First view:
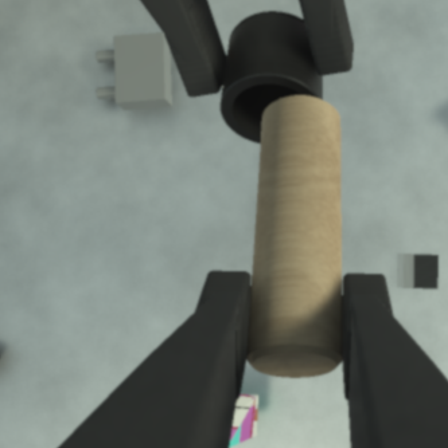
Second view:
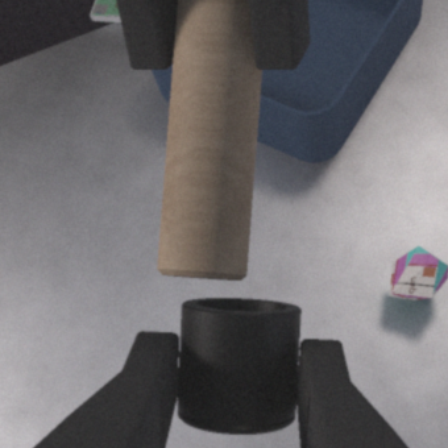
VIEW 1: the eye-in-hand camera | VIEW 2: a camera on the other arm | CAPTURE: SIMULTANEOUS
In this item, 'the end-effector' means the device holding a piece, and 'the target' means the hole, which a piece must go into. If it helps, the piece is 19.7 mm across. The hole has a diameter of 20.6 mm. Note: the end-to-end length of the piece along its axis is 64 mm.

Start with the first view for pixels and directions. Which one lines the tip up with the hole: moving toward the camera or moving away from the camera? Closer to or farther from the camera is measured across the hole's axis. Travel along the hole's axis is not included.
Away

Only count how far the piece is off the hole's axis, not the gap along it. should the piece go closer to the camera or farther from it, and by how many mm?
farther from the camera, 5.2 mm

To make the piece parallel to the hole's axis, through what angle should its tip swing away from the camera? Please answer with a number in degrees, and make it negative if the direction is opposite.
6

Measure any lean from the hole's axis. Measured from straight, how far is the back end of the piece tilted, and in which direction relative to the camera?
6°, away from the camera
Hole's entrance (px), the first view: (271, 112)
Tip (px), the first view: (301, 117)
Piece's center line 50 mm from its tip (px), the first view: (296, 301)
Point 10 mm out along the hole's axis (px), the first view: (269, 140)
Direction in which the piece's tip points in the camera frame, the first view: [-0.01, -0.86, 0.52]
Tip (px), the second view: (201, 277)
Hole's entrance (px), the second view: (241, 304)
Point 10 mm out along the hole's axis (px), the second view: (244, 260)
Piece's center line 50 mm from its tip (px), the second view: (218, 53)
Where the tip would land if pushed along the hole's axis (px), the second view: (200, 304)
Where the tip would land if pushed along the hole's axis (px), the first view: (302, 100)
